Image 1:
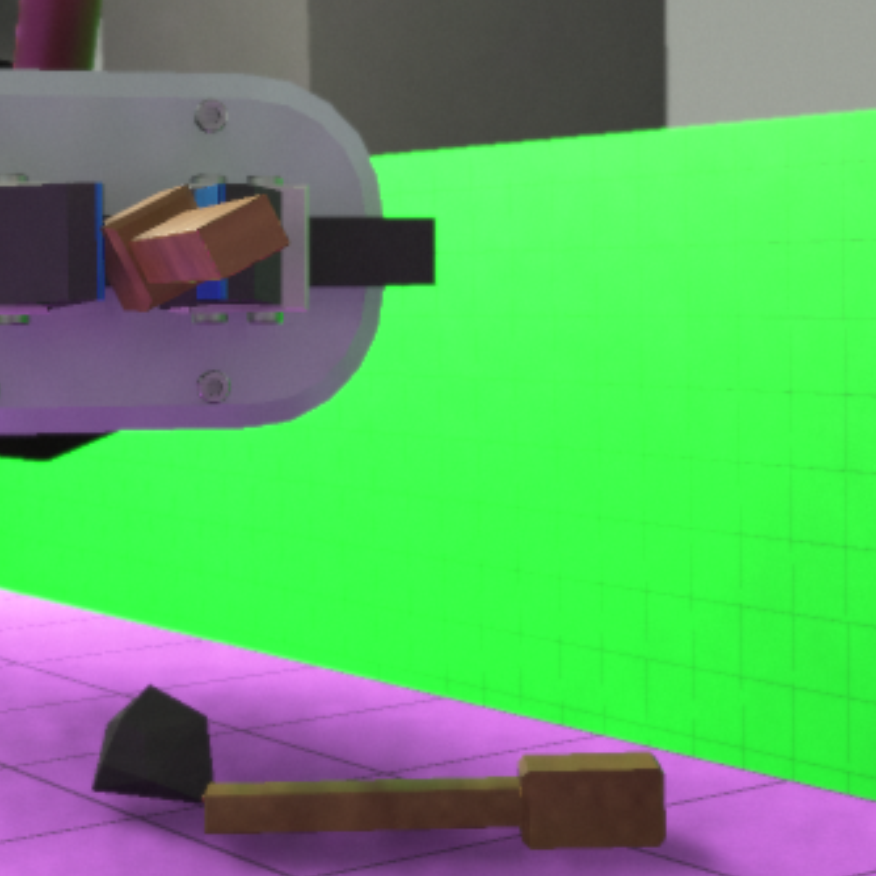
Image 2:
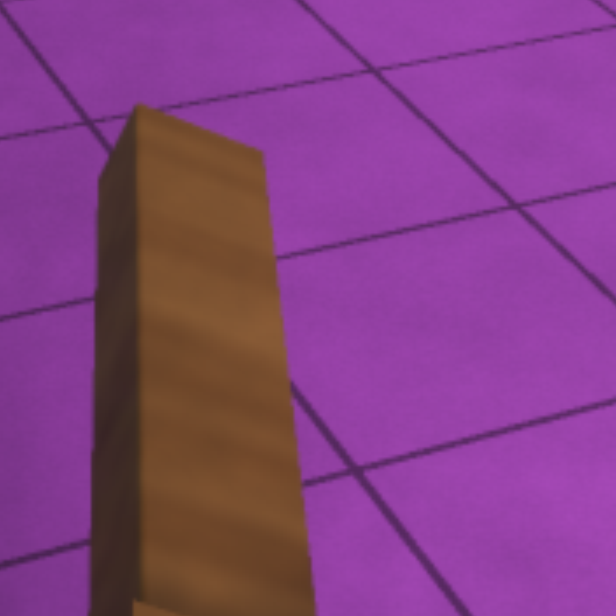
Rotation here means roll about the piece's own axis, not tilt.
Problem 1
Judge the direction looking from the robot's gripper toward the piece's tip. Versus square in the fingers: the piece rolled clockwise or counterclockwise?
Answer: Clockwise
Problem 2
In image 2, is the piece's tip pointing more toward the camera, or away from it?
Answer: Away
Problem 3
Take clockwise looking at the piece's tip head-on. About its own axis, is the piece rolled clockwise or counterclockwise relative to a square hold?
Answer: Counterclockwise
